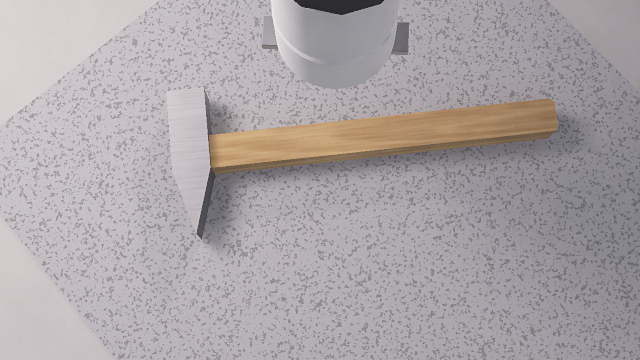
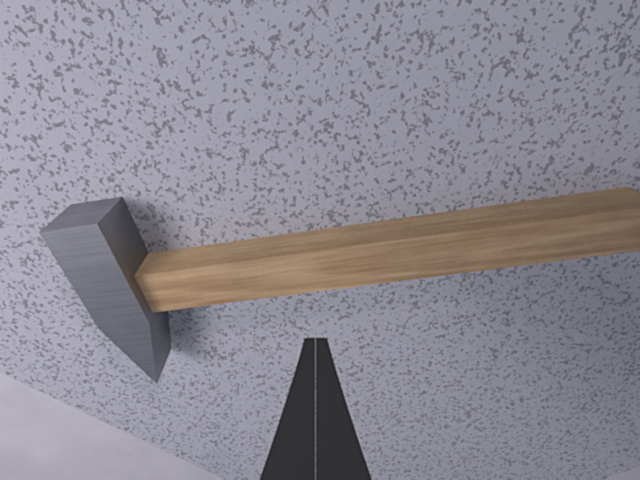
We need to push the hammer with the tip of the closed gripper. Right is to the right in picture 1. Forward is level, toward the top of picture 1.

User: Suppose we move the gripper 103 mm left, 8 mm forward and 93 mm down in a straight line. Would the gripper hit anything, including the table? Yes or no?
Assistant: Yes
